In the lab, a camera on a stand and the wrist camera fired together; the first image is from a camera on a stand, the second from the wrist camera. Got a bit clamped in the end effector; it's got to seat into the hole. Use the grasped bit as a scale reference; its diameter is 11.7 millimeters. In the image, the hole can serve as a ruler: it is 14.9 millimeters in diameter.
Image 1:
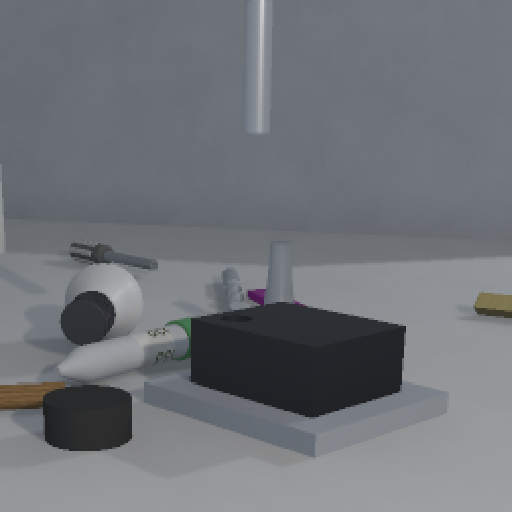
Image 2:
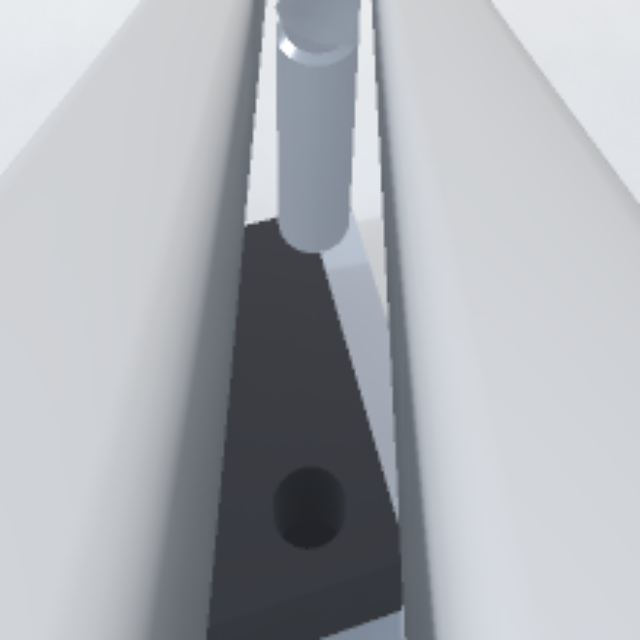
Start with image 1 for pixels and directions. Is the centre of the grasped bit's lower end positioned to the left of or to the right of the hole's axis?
right

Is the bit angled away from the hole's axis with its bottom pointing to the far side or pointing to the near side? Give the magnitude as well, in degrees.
far side, 1 degree

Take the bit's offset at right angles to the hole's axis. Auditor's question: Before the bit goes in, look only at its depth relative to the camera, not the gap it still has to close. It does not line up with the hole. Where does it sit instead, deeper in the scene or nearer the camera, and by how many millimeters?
Nearer the camera, 13.1 mm

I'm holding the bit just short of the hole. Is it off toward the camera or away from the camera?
It's off toward the camera.
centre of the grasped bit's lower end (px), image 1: [256, 134]
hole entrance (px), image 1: [236, 318]
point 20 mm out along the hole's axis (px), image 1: [237, 274]
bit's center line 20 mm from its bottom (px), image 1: [257, 83]
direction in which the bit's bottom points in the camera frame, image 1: [0.00, 0.93, 0.38]
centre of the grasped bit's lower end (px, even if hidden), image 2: [313, 223]
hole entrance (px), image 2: [309, 506]
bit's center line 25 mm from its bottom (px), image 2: [315, 137]
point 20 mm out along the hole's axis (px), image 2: [309, 466]
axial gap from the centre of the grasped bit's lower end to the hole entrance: 81.3 mm
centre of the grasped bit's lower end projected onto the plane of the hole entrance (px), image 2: [313, 427]
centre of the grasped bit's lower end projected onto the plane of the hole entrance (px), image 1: [251, 324]
